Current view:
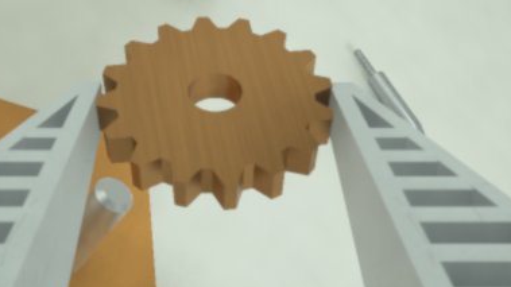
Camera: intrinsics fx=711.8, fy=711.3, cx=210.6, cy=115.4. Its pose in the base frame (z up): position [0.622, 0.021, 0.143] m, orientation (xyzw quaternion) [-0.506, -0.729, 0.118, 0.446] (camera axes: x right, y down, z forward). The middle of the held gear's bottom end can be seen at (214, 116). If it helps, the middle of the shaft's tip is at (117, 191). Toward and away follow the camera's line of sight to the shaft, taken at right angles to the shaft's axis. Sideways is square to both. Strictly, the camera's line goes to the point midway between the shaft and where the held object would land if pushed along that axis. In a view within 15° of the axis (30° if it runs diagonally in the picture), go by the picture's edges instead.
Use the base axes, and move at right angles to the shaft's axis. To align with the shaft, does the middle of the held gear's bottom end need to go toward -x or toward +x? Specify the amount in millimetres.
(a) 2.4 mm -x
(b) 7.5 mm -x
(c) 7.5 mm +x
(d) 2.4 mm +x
b
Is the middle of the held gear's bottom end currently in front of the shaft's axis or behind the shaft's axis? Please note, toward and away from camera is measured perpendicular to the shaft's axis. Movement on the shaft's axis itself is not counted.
in front
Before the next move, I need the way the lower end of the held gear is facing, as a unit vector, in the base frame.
[-0.13, 0.52, -0.84]
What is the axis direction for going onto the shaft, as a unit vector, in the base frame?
[0.00, 0.00, -1.00]
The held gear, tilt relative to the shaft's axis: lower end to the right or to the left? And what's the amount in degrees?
right, 27°
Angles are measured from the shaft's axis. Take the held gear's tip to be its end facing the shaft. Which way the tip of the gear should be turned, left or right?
It should be turned to the left.
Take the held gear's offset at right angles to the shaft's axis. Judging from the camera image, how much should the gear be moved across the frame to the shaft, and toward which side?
5.9 mm toward the left
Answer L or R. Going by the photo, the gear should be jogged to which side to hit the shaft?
L
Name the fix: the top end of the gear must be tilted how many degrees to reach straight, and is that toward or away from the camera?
19 degrees away from the camera
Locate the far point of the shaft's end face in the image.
(124, 183)
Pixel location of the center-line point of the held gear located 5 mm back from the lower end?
(215, 99)
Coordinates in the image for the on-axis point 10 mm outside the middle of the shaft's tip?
(137, 166)
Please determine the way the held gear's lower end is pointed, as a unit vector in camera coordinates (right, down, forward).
[0.00, 0.69, 0.73]
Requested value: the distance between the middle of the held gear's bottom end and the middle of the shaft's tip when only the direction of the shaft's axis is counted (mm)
38.9 mm
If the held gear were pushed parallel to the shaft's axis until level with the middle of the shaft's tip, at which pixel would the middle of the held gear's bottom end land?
(124, 221)
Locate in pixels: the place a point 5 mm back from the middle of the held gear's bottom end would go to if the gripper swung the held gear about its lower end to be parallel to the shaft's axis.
(228, 100)
